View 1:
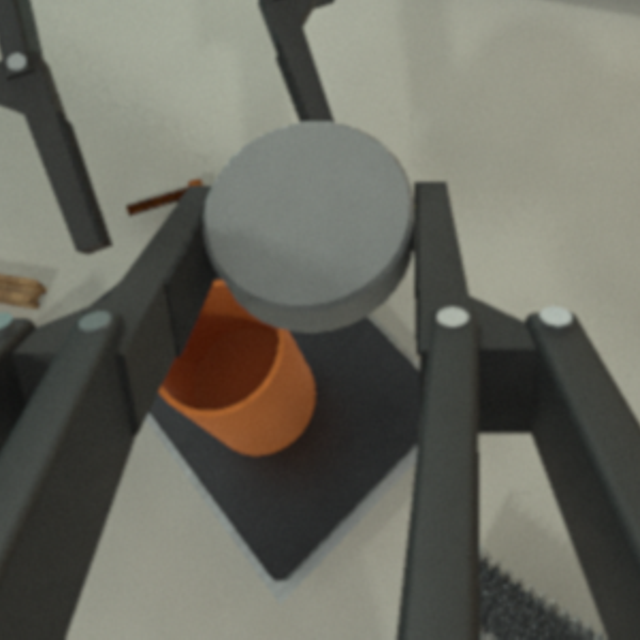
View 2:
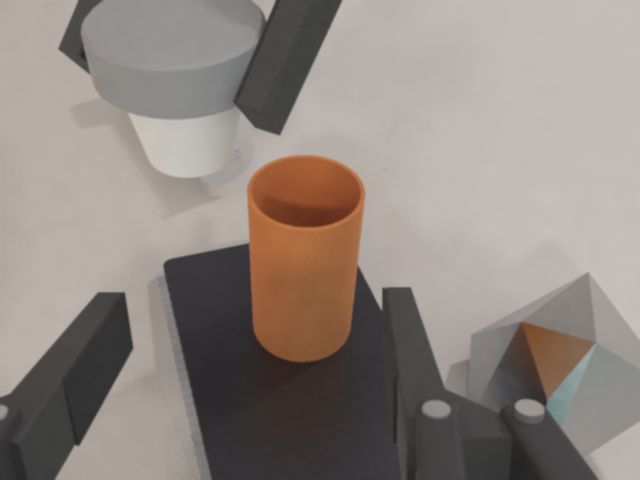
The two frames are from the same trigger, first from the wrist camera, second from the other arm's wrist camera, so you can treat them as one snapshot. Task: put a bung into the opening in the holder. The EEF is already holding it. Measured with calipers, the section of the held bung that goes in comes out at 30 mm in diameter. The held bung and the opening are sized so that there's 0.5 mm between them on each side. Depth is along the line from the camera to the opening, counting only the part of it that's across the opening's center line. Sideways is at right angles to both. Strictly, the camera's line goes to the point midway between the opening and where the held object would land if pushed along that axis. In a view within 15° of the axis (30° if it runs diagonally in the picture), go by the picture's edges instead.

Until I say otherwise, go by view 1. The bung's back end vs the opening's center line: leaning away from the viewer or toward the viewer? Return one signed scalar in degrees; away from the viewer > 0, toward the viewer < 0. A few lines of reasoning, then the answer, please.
Leading end at (329,278)
30 mm back along its center line: (313,223)
If it were straight, that would be at (313,226)
The difference has a component of 2.0 px away from the viewer
At about 4.41 px/mm, that's 2.0 / 4.41 = 0.5 mm
Its back end leans asin(0.5 / 30) = 1° that way, so its leading end points toward the viewer
Answer: 1
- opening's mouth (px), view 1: (216,345)
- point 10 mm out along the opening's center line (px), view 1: (206,333)
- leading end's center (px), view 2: (191,150)
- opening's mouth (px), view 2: (306,190)
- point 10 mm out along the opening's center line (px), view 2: (307,162)
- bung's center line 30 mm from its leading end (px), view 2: (178,49)
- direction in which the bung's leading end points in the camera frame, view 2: [-0.03, 0.71, 0.71]
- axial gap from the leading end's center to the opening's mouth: 12.0 mm
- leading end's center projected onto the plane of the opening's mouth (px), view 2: (195,184)
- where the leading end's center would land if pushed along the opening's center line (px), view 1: (335,295)
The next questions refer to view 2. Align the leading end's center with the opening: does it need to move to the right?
yes
